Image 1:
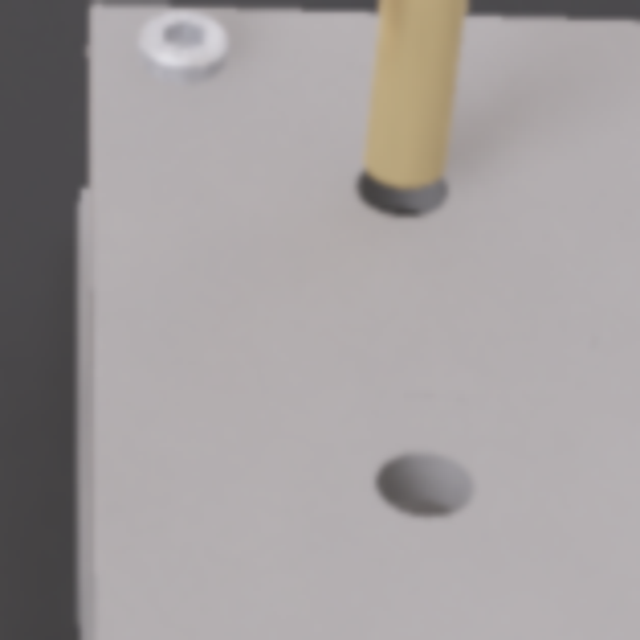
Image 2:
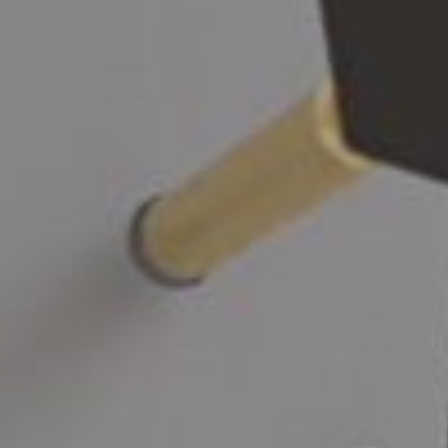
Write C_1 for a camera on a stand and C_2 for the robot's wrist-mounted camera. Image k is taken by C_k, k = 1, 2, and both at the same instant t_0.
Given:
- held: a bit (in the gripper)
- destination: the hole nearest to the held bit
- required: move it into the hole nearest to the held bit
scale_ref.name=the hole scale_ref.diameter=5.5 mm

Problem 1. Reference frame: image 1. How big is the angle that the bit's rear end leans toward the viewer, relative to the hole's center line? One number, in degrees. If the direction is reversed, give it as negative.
-2
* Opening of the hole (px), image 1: (402, 188)
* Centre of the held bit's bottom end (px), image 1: (404, 169)
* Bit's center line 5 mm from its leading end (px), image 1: (412, 96)
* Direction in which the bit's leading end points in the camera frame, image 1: [-0.04, 0.71, 0.70]
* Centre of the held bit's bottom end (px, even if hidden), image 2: (181, 237)
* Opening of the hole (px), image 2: (173, 241)
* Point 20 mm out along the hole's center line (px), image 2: (316, 137)
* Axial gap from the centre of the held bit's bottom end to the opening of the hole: 1.3 mm
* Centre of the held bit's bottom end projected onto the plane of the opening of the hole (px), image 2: (173, 243)
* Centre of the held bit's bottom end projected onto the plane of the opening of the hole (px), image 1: (402, 187)
